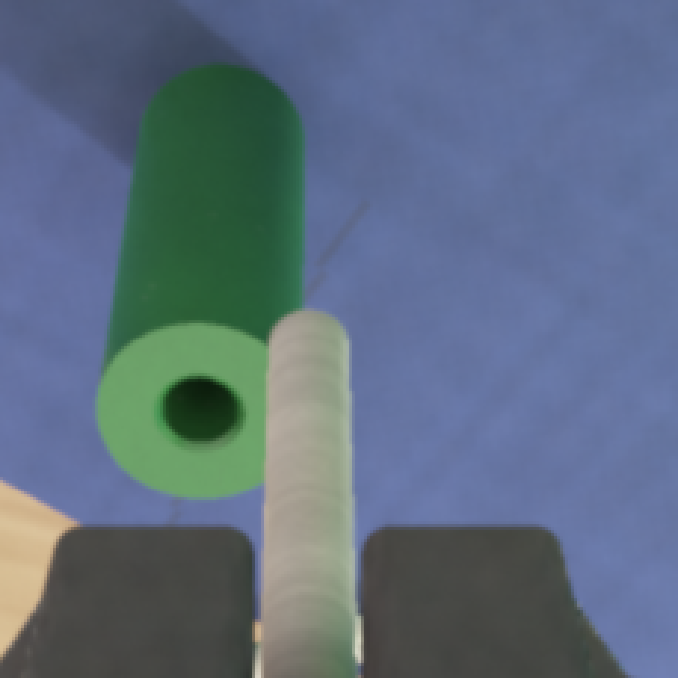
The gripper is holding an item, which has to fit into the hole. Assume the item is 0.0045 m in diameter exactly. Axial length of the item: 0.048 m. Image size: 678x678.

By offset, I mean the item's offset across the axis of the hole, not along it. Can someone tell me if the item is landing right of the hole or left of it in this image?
It's landing right of it.
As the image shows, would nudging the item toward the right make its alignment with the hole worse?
Yes
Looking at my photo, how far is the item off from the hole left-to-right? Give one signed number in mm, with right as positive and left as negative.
+6.2 mm
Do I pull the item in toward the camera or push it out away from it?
Push it out away from the camera, 7.3 mm.
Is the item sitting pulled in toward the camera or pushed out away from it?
Pulled in toward the camera, 7.3 mm.
